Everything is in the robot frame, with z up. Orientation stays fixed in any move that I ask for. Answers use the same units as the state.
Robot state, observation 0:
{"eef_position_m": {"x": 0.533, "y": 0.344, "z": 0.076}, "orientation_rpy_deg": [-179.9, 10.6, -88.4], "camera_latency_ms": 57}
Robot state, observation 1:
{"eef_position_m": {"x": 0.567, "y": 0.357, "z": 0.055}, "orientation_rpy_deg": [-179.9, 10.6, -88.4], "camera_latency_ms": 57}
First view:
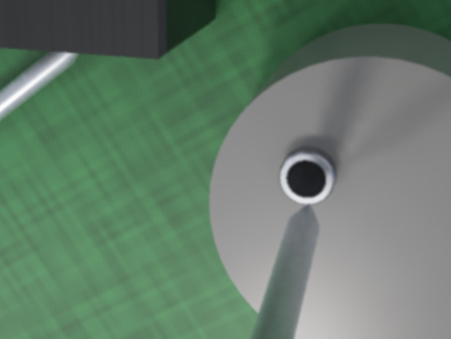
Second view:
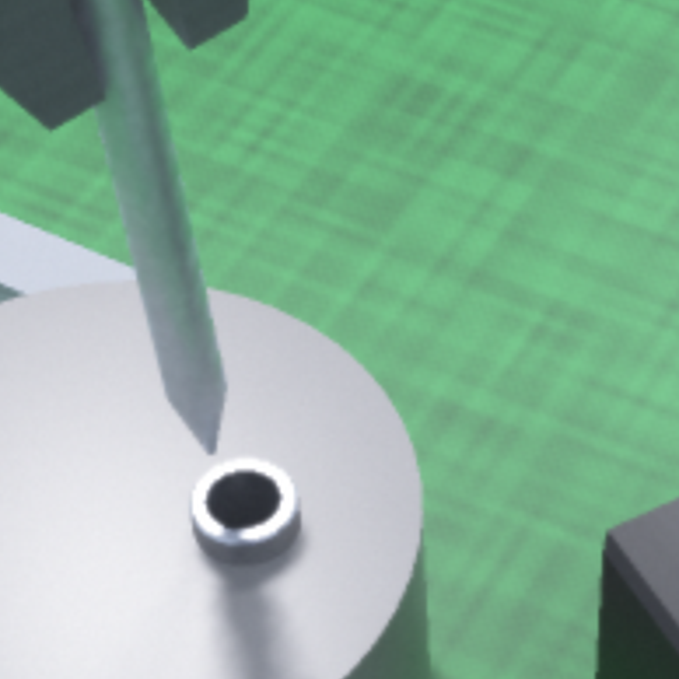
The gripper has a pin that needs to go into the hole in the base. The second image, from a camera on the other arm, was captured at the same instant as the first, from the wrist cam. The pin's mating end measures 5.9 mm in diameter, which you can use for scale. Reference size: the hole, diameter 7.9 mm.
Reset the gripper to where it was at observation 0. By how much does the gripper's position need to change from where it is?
{"x": -0.034, "y": -0.013, "z": 0.021}

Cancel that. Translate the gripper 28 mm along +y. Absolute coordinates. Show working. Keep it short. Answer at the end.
Now at {"x": 0.567, "y": 0.357, "z": 0.055}
Move by {"x": 0.000, "y": 0.028, "z": 0.000}
x: 0.567 + 0.000 = 0.567
y: 0.357 + 0.028 = 0.385
z: 0.055 + 0.000 = 0.055
Answer: {"x": 0.567, "y": 0.385, "z": 0.055}

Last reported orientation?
[-179.9, 10.6, -88.4]

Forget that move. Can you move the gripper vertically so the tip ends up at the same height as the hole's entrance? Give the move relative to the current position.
{"x": 0.000, "y": 0.000, "z": -0.005}
